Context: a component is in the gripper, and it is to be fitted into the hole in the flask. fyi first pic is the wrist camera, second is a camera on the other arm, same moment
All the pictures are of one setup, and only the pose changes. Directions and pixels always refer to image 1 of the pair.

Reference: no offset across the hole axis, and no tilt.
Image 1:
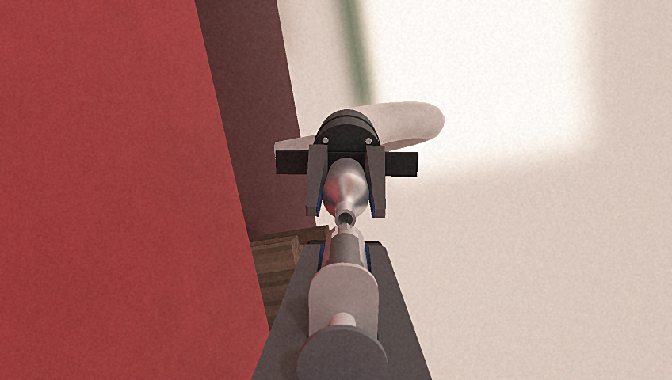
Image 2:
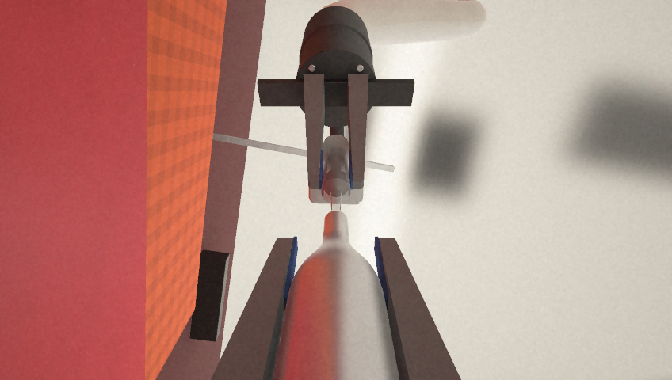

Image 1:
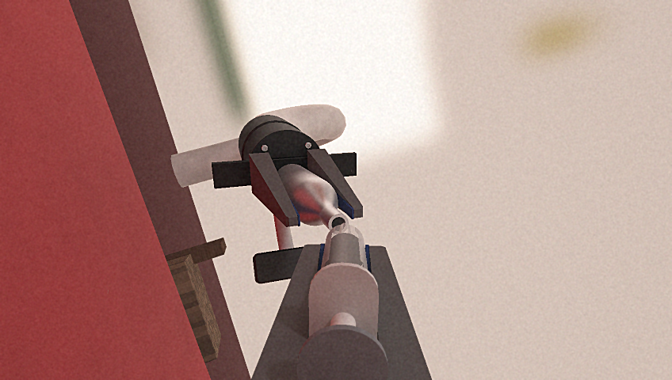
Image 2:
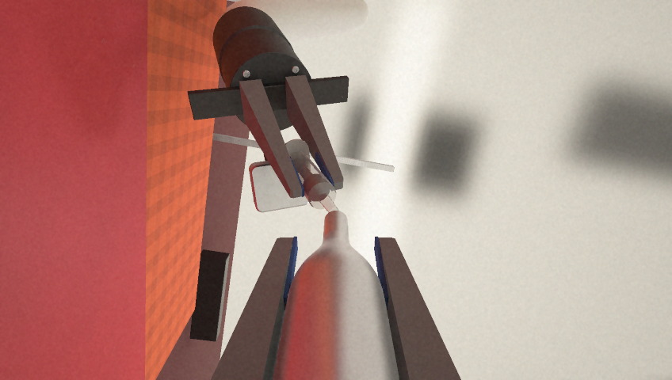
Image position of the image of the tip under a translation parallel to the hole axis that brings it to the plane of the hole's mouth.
(336, 220)
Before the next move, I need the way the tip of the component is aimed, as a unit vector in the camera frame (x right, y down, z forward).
[0.03, -0.21, 0.98]

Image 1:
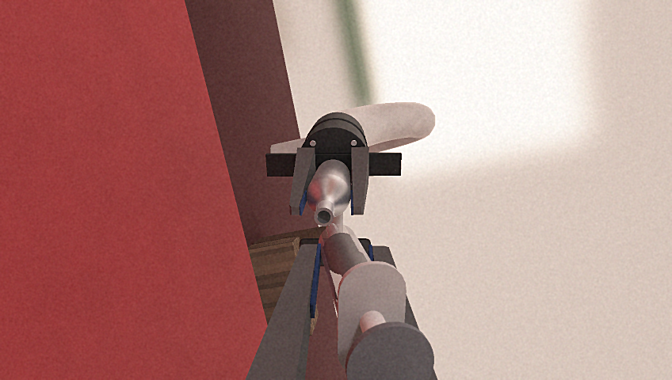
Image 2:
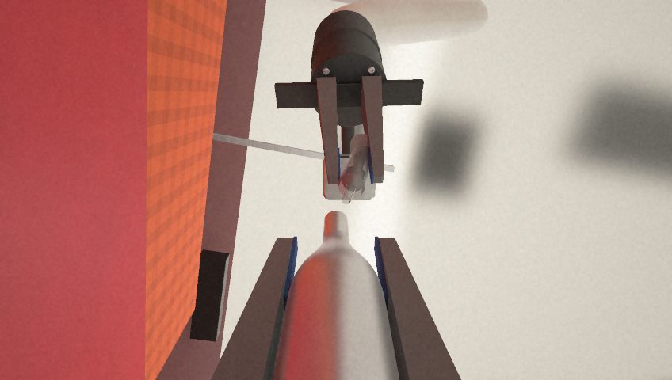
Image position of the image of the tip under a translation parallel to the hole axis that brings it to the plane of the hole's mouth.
(333, 211)
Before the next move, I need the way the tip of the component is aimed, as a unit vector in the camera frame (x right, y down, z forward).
[-0.15, -0.21, 0.97]

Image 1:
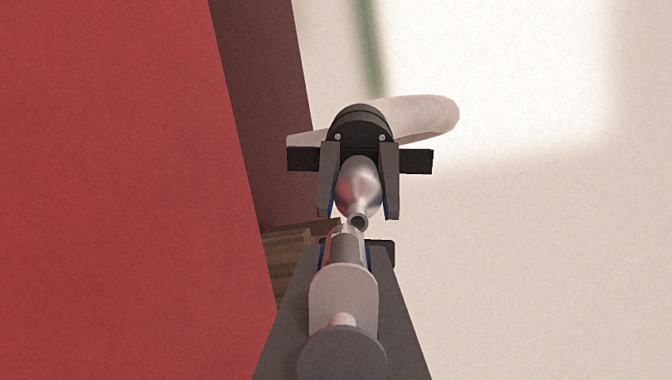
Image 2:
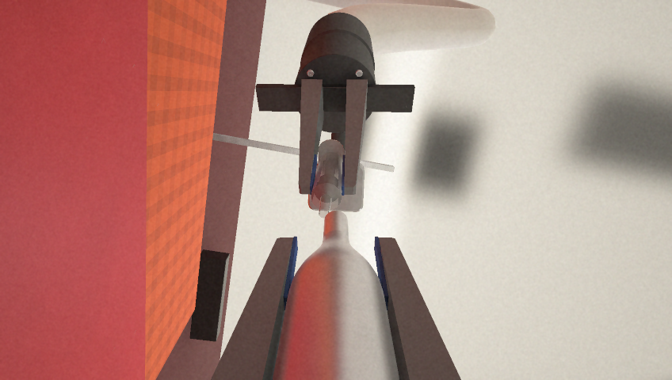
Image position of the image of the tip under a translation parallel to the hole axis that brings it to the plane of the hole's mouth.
(345, 222)
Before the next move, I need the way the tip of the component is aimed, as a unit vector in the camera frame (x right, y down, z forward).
[0.03, -0.21, 0.98]

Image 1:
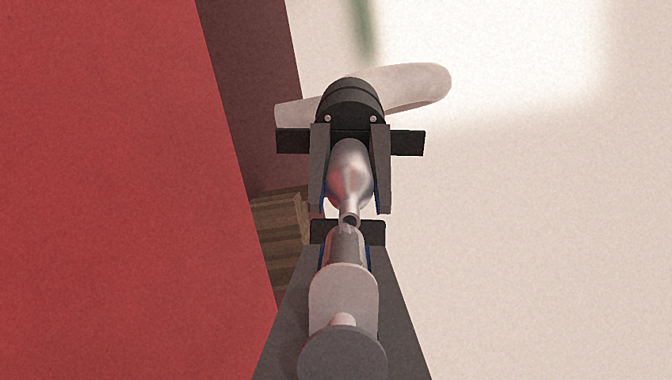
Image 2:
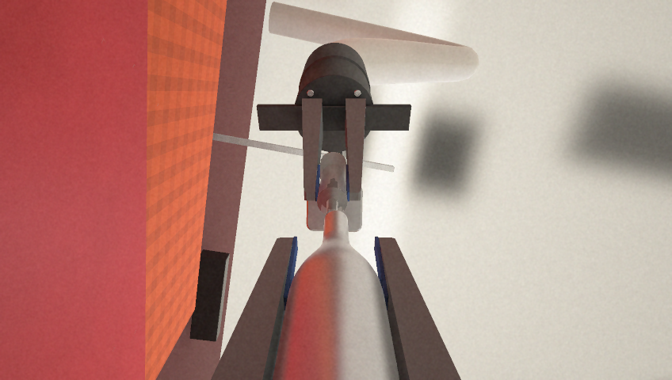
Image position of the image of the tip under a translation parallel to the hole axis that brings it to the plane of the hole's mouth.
(345, 222)
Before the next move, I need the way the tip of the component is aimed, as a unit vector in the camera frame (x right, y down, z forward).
[0.03, -0.21, 0.98]

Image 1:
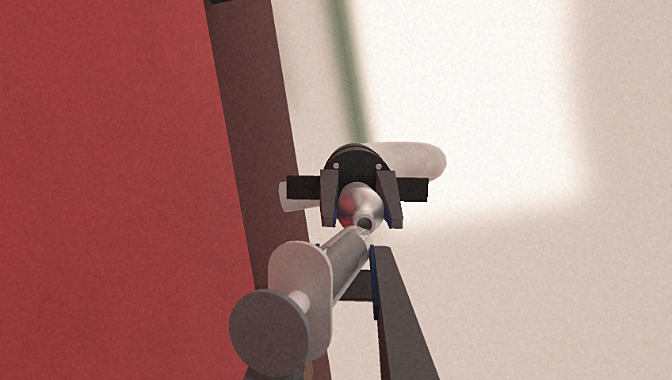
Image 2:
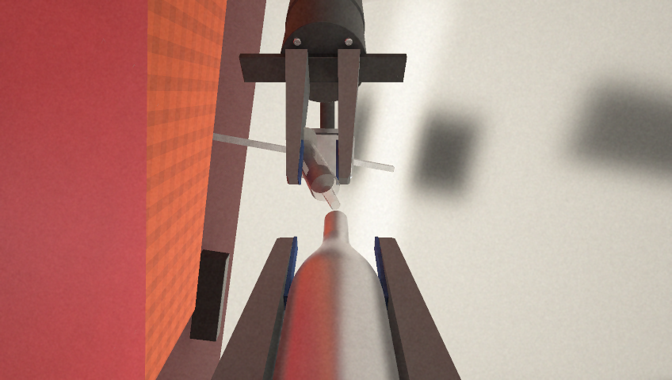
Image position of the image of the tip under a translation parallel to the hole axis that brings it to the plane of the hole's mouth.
(364, 229)
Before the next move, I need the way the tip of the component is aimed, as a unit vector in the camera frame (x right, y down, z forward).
[0.30, -0.11, 0.95]
